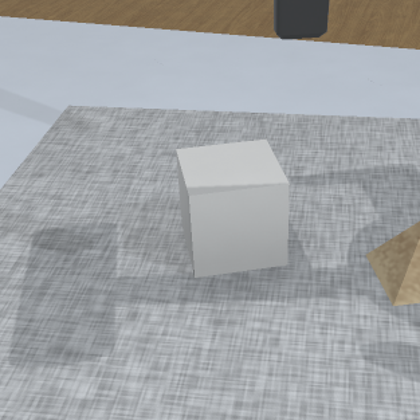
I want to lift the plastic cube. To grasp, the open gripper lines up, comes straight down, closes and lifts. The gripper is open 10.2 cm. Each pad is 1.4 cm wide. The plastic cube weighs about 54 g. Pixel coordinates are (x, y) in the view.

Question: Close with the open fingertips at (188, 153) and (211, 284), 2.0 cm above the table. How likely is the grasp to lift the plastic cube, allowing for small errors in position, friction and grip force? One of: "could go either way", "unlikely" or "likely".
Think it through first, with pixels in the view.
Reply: Way in: clear.
The fingers overlap it by 1.9 cm from their tips.
Width at the pads: 3.9 cm
Once gripped, the pads press on it head-on.
Weight: about 54 g
Center of mass: (231, 206), 1.6 cm horizontally from the middle of where it's gripped
The pads can hold that.
Answer: likely
